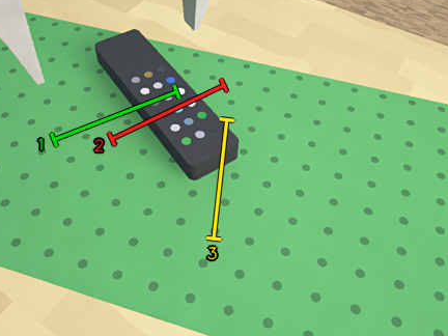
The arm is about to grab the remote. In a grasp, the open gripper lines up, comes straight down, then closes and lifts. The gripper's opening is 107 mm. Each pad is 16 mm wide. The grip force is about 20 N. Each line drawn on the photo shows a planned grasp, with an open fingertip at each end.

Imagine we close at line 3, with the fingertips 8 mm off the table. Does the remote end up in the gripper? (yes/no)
no
